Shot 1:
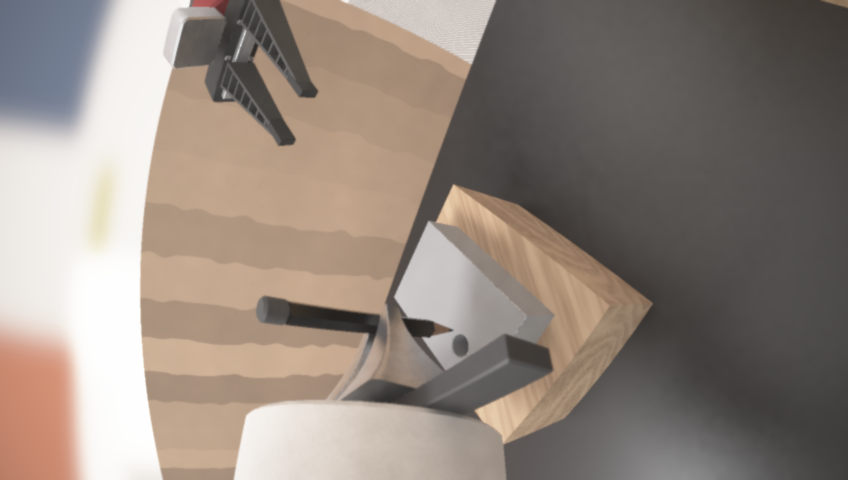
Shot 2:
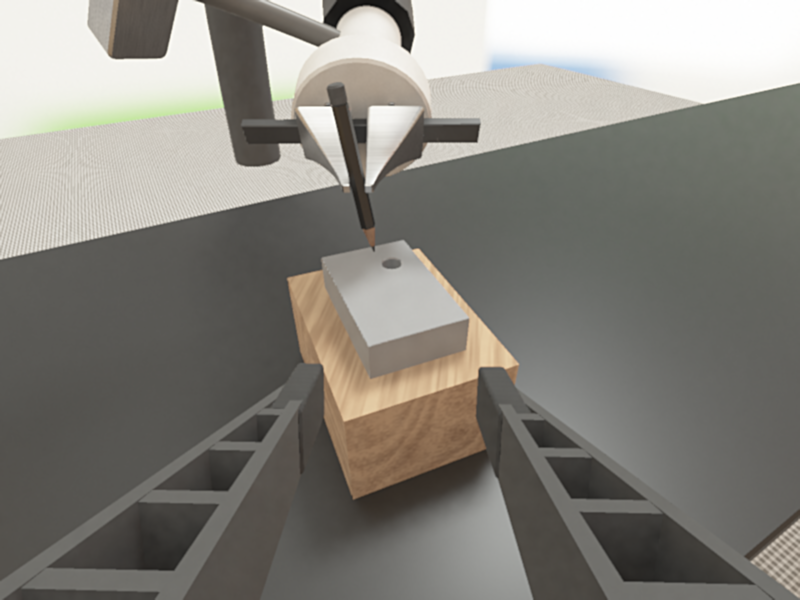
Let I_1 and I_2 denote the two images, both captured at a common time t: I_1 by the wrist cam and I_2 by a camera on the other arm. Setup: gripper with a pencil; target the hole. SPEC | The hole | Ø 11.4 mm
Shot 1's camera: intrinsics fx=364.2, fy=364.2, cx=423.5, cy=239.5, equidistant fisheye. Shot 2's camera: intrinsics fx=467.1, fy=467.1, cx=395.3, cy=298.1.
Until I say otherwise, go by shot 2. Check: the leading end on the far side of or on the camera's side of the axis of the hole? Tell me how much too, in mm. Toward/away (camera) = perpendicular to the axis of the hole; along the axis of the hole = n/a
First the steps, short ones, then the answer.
Shot 2: leading end at (374, 251), hole at (391, 263)
Shot 1: leading end at (452, 330), hole at (459, 345)
Let g be the gap along the axis, d the offset away from shot 2's camera, and s the offset to the right in shot 2
s ≈ -9.8 mm
In shot 2 it looks 6.7 mm out along the axis: 0.84 g + 0.54 d + 0.01 s = 6.7
In shot 1 it looks -7.2 mm across the axis (down is positive): 0.91 d + 0.41 s = -7.2
Solving: g = 10.3 mm, d = -3.5 mm
=> Camera's side, 3.5 mm
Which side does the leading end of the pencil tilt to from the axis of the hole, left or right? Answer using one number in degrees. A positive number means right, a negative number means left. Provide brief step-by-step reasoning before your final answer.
Leading end at (374, 251)
50 mm back along its center line: (354, 166)
If it were straight, that would be at (370, 164)
The difference has a component of 16.4 px left
At about 2.02 px/mm, that's 16.4 / 2.02 = 8.1 mm
Its tail end leans asin(8.1 / 50) = 9° that way, so its leading end points right
=> 9
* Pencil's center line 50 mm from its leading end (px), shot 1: (362, 322)
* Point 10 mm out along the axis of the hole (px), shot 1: (443, 347)
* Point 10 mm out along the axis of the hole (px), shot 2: (391, 248)
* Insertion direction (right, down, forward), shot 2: [0.01, 0.80, 0.60]
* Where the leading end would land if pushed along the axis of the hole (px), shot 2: (374, 267)
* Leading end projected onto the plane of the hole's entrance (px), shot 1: (469, 329)
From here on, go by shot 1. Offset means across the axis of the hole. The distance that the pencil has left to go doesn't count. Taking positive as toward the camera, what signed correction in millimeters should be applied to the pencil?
-7.3 mm
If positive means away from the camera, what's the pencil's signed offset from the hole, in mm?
-7.3 mm
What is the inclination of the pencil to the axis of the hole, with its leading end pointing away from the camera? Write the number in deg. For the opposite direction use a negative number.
9
